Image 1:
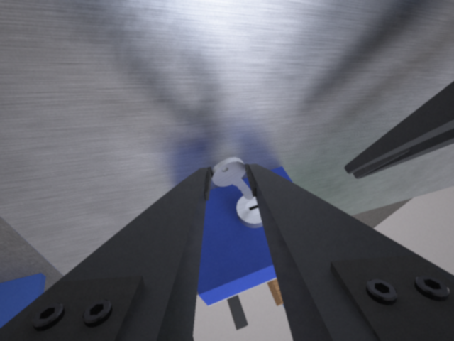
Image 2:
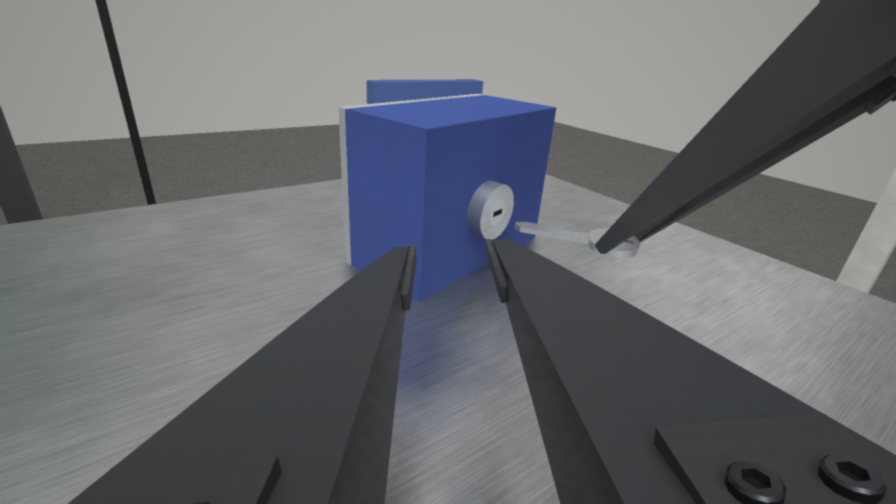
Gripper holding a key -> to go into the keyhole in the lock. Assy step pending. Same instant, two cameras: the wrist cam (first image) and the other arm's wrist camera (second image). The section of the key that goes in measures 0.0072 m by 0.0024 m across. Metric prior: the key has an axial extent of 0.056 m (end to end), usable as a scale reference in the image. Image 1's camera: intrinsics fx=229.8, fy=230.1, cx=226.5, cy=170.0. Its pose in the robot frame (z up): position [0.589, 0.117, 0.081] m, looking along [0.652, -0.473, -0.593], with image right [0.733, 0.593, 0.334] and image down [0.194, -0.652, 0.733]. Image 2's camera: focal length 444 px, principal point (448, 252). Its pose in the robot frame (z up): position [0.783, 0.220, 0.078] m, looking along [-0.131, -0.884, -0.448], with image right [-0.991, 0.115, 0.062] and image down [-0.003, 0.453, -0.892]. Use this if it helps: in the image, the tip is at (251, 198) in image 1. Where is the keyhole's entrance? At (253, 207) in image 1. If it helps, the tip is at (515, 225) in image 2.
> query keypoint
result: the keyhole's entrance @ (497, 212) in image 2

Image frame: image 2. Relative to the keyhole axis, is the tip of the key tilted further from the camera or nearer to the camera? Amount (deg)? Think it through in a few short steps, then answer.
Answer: If it were straight, the key would be seen about 63° from end-on
It's seen about 82° from end-on
Its tail end leans 82 - 63 = 19° further from the camera, so its tip points nearer to the camera
=> nearer, 19°
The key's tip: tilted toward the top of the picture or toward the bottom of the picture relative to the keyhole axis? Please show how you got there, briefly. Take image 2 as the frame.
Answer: Tip at (515, 225)
50 mm back along its center line: (625, 244)
If it were straight, that would be at (617, 261)
The difference has a component of 19.1 px toward the top of the picture
At about 2.34 px/mm, that's 19.1 / 2.34 = 8.2 mm
Its tail end leans asin(8.2 / 50) = 9° that way, so its tip points toward the bottom of the picture
=> down
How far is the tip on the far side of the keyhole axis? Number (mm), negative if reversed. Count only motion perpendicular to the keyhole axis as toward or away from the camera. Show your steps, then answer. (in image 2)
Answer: Image 2: tip at (515, 225), keyhole at (497, 212)
Image 1: tip at (251, 198), keyhole at (253, 207)
Let g be the gap along the axis, d the offset away from image 2's camera, and s the offset downward in image 2
s ≈ 2.8 mm
In image 2 it looks 9.9 mm out along the axis: 0.87 g + 0.5 d = 9.9
In image 1 it looks -2.5 mm across the axis (right is positive): -1.0 d - 0.03 s = -2.5
Solving: g = 10.0 mm, d = 2.4 mm
=> 2.4
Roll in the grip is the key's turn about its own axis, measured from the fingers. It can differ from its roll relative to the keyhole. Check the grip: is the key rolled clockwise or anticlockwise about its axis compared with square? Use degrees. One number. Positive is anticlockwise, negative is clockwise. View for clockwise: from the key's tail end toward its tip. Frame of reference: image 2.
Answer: 20
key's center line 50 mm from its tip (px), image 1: (225, 168)
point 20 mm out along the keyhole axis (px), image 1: (254, 194)
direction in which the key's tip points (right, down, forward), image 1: [0.40, 0.45, 0.80]
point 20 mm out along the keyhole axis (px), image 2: (533, 225)
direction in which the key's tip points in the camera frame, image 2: [-0.94, -0.19, 0.27]
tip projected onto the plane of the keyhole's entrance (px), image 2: (498, 219)
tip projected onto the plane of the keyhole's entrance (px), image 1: (250, 204)
